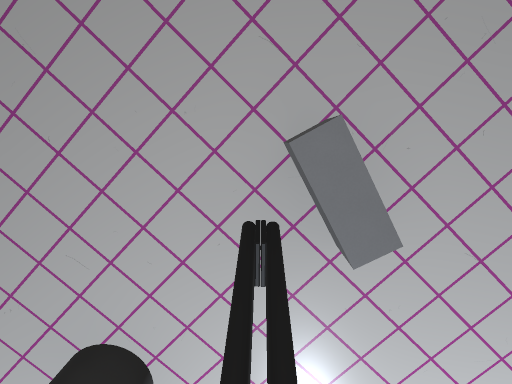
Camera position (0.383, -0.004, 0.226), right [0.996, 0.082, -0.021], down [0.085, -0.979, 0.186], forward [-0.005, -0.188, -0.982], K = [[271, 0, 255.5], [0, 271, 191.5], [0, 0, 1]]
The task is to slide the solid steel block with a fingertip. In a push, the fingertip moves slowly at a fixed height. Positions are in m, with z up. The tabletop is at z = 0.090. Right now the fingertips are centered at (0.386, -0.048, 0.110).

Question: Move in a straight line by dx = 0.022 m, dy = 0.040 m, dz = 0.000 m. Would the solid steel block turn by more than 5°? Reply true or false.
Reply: true

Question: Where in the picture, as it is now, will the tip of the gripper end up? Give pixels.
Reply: (319, 155)

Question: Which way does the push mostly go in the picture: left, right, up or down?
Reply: up

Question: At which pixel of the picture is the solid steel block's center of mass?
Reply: (338, 190)
